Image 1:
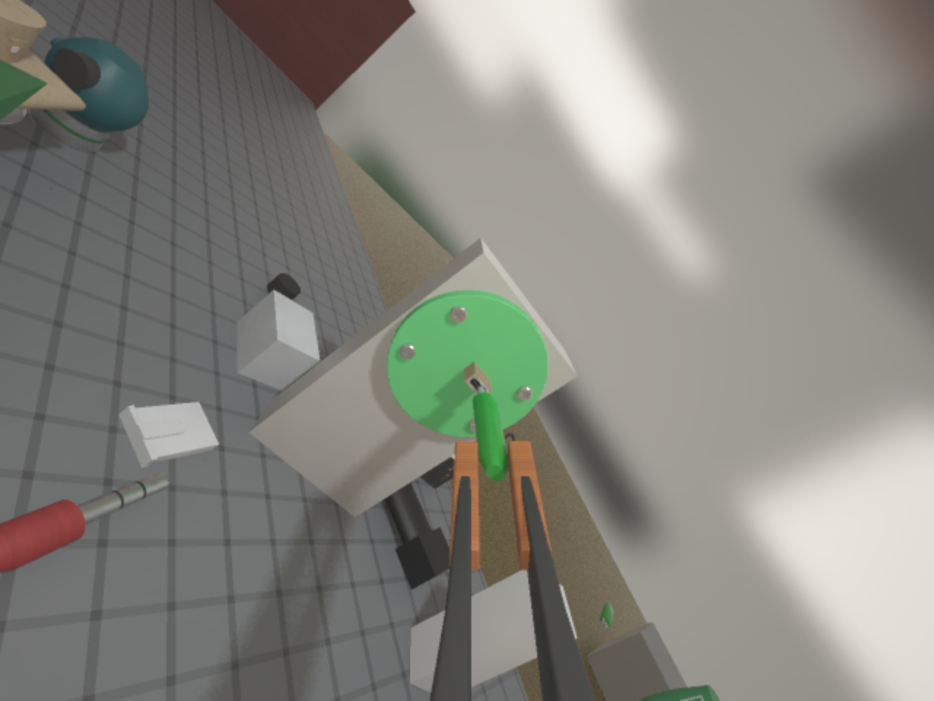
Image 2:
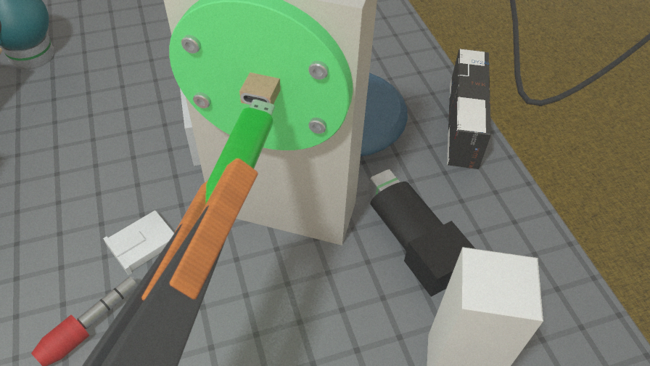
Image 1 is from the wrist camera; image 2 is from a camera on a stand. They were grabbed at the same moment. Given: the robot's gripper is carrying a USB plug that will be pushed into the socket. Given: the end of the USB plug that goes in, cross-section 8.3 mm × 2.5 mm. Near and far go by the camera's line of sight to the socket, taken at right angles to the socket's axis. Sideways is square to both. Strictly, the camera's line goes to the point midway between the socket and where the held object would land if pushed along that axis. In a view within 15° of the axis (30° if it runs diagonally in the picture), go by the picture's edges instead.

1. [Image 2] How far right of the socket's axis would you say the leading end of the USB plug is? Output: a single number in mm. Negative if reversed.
3

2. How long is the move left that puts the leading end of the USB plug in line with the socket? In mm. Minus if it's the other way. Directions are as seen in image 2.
3

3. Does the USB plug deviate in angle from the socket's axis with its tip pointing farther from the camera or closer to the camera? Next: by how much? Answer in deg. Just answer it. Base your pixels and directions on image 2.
farther, 2 deg

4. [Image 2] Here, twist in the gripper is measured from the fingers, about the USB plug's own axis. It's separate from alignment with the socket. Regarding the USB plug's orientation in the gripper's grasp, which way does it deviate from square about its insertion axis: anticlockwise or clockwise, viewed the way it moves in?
Anticlockwise

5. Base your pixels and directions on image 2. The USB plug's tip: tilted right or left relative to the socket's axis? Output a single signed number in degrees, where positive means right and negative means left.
-2

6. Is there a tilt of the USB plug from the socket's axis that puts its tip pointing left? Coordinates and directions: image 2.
yes

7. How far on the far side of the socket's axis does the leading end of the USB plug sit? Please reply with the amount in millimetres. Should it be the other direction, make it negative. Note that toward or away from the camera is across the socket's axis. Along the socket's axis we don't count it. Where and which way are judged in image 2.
-1

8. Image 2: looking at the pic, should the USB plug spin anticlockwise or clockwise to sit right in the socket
anticlockwise

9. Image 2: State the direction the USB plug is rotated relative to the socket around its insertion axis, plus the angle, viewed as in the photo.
clockwise, 6°
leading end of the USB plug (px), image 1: (483, 393)
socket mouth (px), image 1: (478, 386)
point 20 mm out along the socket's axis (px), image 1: (480, 414)
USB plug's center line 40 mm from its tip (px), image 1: (493, 459)
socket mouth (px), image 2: (255, 100)
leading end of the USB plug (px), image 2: (263, 103)
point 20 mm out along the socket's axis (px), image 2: (234, 140)
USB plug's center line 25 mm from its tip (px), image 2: (240, 154)
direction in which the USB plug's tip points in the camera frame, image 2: [0.24, -0.75, 0.62]
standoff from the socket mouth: 1 mm
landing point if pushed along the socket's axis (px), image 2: (264, 102)
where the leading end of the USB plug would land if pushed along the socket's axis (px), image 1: (483, 392)

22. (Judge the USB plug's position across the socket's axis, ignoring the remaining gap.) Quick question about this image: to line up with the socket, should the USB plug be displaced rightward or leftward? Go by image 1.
It should be displaced leftward.
